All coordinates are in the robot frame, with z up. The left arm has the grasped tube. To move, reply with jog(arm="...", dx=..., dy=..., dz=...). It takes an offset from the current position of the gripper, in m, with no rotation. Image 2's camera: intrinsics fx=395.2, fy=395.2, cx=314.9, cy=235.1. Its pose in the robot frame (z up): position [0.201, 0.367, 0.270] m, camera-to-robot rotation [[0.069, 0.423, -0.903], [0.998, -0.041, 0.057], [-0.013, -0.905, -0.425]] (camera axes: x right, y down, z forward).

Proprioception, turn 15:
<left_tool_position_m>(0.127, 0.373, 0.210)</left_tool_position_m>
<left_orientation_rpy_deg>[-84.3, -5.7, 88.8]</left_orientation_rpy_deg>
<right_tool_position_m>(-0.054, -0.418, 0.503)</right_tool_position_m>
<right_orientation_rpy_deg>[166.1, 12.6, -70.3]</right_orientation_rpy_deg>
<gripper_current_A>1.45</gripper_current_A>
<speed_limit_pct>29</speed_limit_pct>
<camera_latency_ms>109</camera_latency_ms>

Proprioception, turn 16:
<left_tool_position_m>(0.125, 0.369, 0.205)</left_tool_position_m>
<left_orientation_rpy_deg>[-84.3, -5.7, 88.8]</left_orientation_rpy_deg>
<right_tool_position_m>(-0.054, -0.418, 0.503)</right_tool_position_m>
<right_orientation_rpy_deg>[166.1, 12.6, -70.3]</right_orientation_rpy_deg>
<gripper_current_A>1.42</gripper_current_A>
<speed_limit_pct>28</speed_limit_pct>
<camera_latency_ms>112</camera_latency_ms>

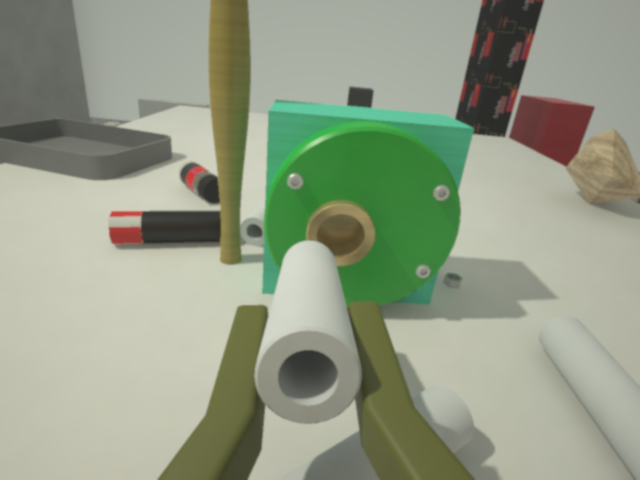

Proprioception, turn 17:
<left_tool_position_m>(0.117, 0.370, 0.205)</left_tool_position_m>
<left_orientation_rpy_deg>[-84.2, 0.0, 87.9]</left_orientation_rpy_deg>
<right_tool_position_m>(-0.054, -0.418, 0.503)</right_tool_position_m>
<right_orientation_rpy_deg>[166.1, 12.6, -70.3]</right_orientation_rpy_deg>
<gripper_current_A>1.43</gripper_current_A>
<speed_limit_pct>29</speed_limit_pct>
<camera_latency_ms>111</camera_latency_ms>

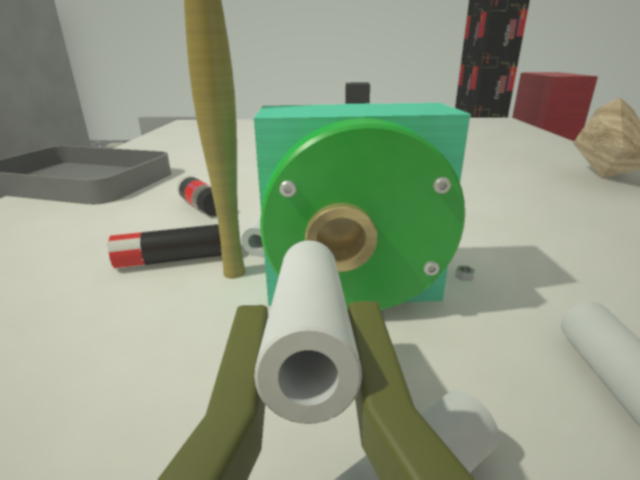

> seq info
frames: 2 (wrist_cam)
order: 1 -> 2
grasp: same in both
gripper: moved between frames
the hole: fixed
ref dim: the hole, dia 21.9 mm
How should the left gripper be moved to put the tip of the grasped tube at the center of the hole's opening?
jog(arm="left", dx=-0.020, dy=0.015, dz=0.001)

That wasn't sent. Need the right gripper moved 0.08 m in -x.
jog(arm="right", dx=-0.080, dy=0.000, dz=0.000)
